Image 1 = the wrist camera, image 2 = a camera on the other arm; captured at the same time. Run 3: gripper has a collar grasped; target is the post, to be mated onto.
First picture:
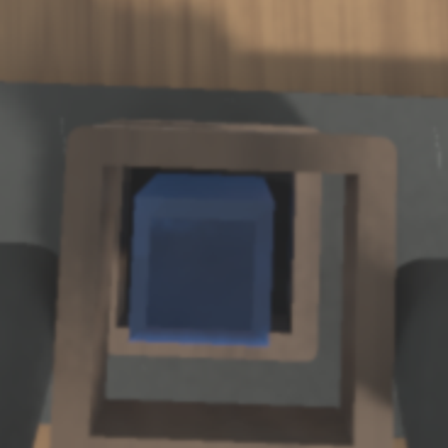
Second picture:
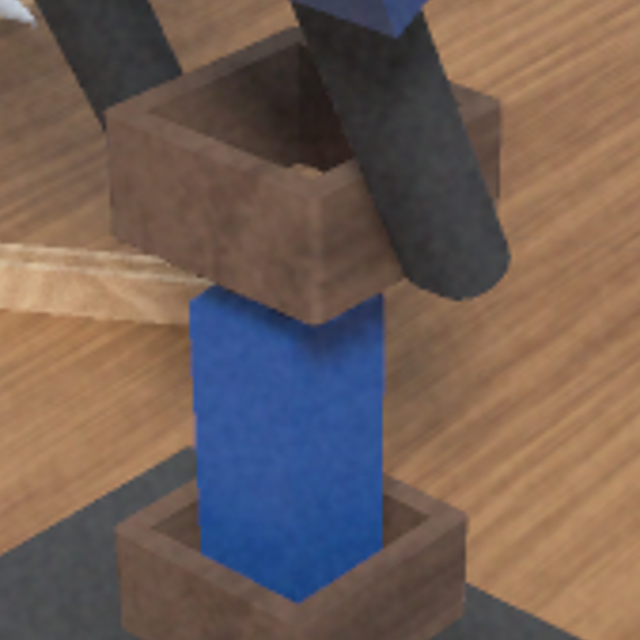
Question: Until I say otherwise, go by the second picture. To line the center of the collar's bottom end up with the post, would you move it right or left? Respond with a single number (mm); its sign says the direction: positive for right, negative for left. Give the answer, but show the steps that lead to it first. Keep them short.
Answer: Leading end at (305, 231), post at (285, 283)
Gap along the axis ≈ 7.2 mm
Pushed straight on, it lands at (306, 290)
Its miss has a component of 20.9 px right
Scale that way ≈ 8.83 px/mm
Offset = 20.9 / 8.83 = 2.4 mm
Final answer: -2.4
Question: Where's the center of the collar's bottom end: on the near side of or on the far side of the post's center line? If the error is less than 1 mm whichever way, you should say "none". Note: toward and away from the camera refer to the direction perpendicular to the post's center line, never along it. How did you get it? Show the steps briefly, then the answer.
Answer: Leading end at (305, 231), post at (285, 283)
Gap along the axis ≈ 7.2 mm
Pushed straight on, it lands at (306, 290)
Its miss has a component of 7.4 px to the near side
Scale that way ≈ 4.34 px/mm
Offset = 7.4 / 4.34 = 1.7 mm
Final answer: near side
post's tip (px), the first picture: (201, 273)
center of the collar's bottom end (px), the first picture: (227, 281)
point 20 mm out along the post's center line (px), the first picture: (195, 304)
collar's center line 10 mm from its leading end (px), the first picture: (226, 295)
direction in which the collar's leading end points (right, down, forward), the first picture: [0.00, 0.16, 0.99]
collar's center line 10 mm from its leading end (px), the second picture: (304, 147)
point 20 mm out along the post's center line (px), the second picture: (281, 116)
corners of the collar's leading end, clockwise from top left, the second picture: (106, 237), (296, 144), (503, 226), (316, 329)
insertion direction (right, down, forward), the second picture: [0.00, 0.77, 0.64]
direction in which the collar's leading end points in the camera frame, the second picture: [0.00, 0.77, 0.63]
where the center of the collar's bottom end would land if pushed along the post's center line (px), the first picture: (227, 271)
